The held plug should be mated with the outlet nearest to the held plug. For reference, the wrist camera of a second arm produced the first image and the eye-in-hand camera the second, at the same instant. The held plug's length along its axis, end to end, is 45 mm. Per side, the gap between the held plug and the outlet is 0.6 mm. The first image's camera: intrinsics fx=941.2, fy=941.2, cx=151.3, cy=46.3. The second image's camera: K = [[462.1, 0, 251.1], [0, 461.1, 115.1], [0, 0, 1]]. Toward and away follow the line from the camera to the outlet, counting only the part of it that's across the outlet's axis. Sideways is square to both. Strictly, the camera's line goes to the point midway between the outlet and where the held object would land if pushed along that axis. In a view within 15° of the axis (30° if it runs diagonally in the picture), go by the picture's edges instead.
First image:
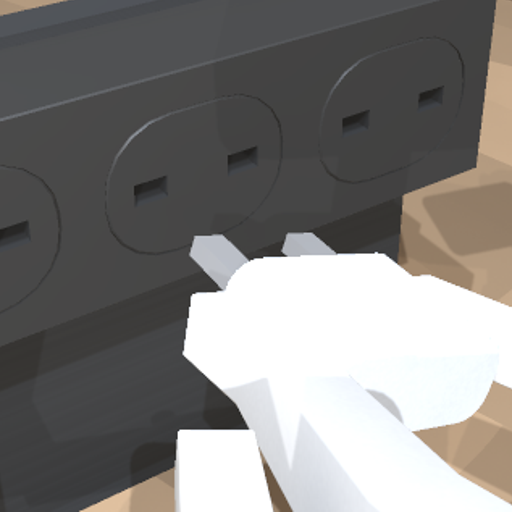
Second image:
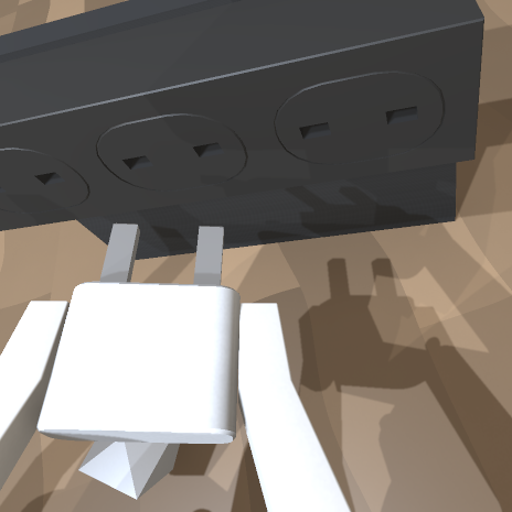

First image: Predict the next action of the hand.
Roll the held plug 20° counterclockwise, as seen from its tail end. Shift the held plug 2.1 mm toward the top of the picture and 3.4 mm to the near side. Then slide it straight in.
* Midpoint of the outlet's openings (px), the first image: [197, 175]
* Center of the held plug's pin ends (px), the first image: [251, 242]
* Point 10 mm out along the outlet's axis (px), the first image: [222, 199]
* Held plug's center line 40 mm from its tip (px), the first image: [390, 372]
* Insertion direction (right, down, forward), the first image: [-0.46, -0.36, 0.81]
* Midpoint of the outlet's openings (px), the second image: [172, 156]
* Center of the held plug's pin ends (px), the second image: [169, 227]
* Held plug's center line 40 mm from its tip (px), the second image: [143, 405]
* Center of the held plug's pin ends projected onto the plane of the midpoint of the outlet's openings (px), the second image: [179, 164]
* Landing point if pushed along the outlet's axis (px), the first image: [199, 191]
